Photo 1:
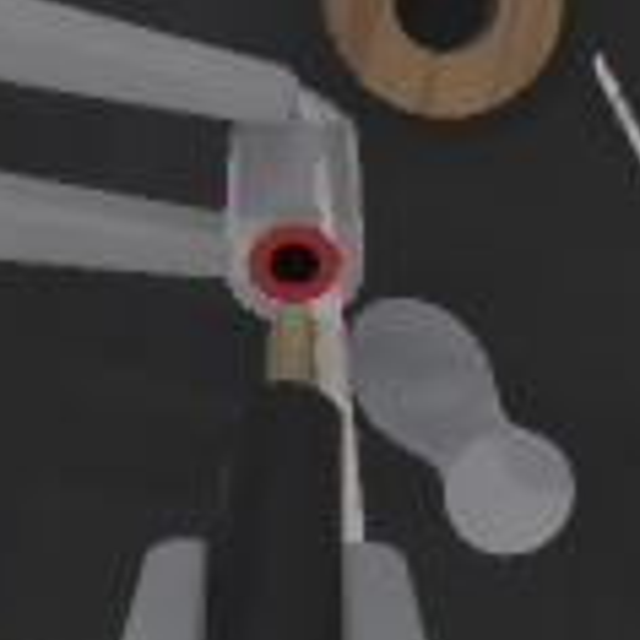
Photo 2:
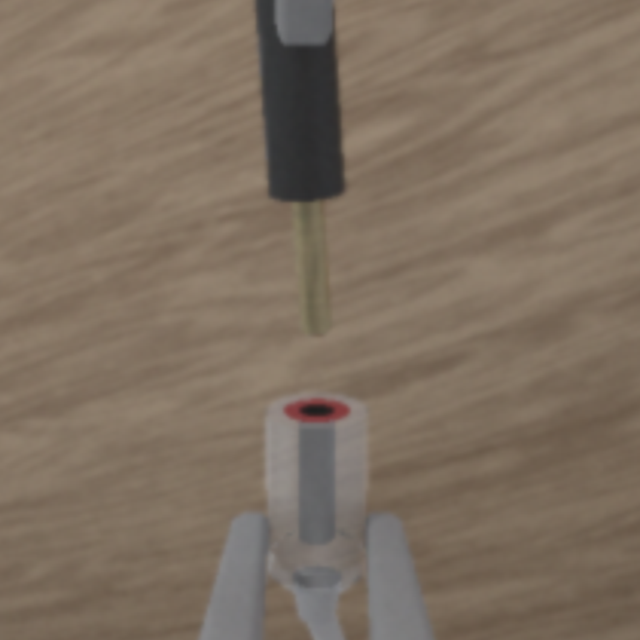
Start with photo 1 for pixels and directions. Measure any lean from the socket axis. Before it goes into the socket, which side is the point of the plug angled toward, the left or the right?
It's angled toward the right.

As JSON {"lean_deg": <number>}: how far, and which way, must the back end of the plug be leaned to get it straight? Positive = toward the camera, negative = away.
{"lean_deg": -4}

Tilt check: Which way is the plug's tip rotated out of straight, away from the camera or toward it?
The tip is rotated 4° away from the camera.

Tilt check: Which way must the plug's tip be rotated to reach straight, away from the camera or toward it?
The tip must be rotated 4° toward the camera.
